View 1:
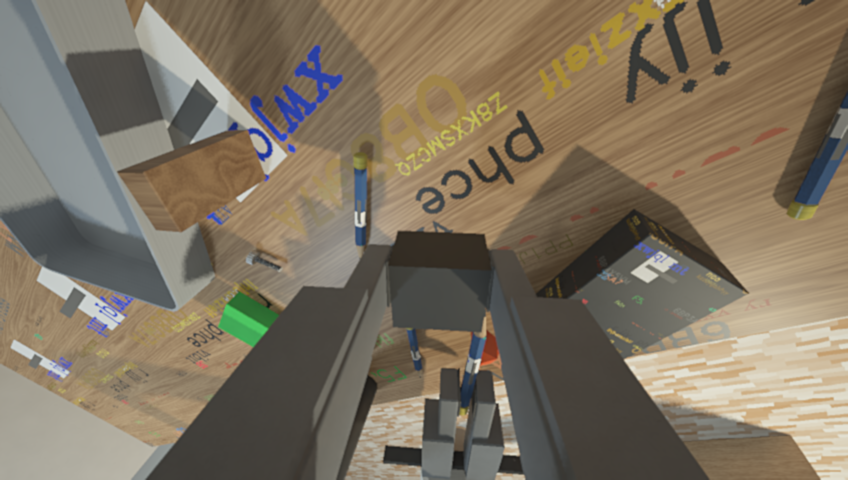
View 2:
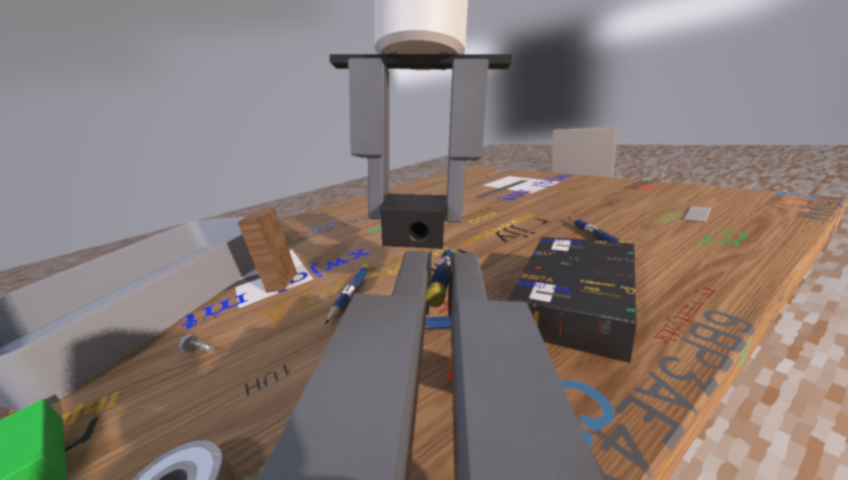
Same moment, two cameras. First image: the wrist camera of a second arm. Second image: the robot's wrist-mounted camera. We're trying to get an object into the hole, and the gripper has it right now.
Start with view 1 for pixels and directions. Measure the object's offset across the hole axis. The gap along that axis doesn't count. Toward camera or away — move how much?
11 mm toward the camera.
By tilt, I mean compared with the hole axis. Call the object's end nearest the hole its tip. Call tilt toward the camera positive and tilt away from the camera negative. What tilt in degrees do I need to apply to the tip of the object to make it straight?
+10°
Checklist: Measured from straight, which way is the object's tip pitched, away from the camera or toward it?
The tip is pitched 10° away from the camera.
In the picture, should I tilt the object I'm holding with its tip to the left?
Yes
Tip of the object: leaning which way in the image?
Right
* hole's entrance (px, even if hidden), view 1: (446, 308)
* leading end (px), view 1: (485, 309)
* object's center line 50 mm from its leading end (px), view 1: (470, 373)
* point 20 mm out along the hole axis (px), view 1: (444, 333)
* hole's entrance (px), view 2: (418, 231)
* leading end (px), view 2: (451, 248)
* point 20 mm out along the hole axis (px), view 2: (415, 242)
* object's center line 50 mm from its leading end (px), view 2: (443, 271)
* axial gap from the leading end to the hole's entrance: 8 mm
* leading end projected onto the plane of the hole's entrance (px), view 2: (451, 244)
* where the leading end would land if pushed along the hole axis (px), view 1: (487, 299)
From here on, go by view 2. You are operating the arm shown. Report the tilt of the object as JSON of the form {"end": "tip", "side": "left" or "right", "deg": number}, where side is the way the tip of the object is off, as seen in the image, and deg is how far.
{"end": "tip", "side": "right", "deg": 6}
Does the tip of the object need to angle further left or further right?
Further left
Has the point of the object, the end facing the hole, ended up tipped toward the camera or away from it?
Away from it
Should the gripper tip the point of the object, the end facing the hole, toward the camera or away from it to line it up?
Toward the camera
